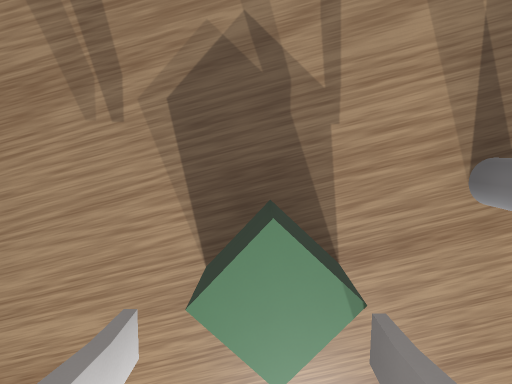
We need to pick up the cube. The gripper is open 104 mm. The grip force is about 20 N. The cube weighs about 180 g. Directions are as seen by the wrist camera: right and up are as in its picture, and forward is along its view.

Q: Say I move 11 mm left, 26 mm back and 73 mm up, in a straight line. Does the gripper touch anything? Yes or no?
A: No

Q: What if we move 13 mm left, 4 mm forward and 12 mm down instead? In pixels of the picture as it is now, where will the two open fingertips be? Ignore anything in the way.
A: (112, 357) and (338, 362)

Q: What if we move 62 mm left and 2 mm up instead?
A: (1, 330) and (232, 335)

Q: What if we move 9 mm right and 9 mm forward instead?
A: (163, 326) and (384, 330)

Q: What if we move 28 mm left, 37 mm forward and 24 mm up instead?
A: (110, 263) and (297, 266)
